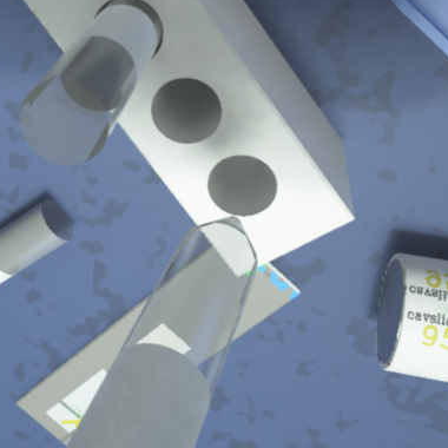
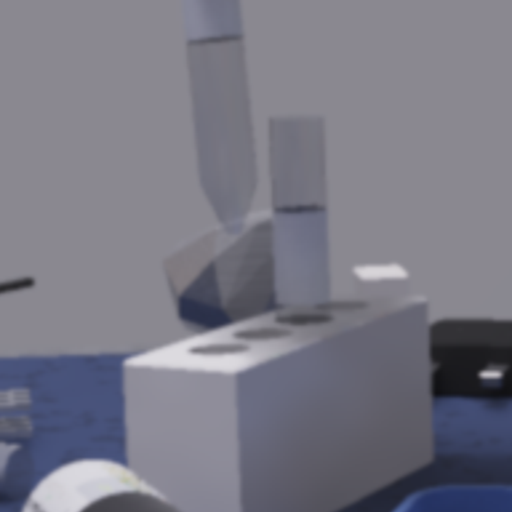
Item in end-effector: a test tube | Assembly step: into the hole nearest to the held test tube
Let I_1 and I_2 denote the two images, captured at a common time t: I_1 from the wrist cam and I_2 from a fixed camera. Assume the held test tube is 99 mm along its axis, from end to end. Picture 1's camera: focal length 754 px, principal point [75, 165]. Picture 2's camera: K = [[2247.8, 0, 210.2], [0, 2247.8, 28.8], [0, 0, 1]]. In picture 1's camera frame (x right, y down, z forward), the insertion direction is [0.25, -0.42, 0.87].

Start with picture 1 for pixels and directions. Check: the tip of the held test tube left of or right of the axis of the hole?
Left

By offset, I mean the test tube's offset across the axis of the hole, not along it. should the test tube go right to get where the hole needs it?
yes

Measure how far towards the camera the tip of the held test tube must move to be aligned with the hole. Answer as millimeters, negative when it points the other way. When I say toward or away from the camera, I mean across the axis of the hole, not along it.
-5.7

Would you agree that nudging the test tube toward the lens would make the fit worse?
Yes
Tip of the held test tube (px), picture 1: [232, 224]
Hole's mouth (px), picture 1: [241, 186]
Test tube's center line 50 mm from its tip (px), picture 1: [158, 388]
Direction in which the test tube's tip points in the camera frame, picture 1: [0.39, -0.41, 0.83]
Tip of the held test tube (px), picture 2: [234, 234]
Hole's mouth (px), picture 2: [218, 349]
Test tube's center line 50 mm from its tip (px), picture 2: [214, 37]
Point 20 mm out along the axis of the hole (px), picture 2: [215, 270]
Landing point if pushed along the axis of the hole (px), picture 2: [238, 346]
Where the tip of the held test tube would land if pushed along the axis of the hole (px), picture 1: [240, 164]
